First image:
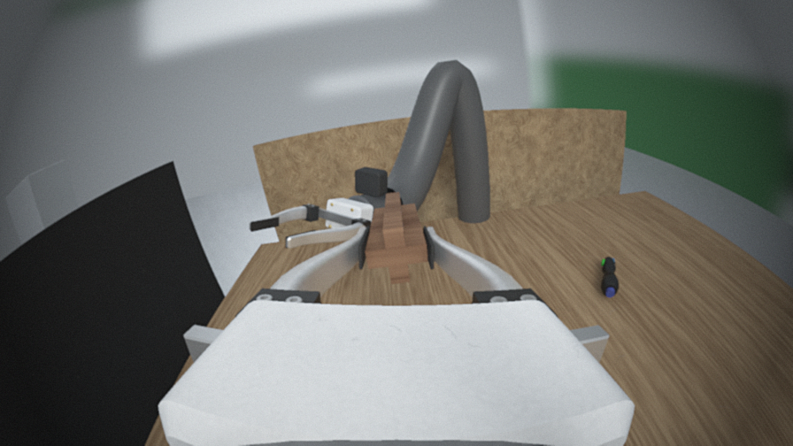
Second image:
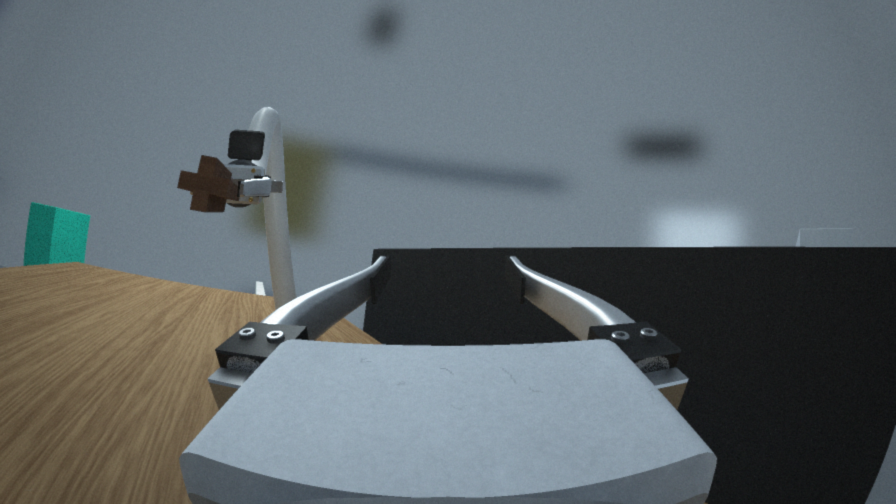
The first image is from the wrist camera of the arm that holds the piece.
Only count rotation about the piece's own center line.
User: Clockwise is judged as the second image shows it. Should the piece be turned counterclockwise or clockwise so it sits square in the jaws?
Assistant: counterclockwise
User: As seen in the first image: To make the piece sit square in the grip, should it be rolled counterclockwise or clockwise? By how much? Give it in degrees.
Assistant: 7° clockwise
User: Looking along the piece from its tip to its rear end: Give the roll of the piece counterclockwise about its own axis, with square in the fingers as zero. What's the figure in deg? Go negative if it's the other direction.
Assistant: -7
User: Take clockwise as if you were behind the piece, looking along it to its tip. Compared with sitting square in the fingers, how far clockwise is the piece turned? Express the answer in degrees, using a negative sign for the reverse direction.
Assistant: -7
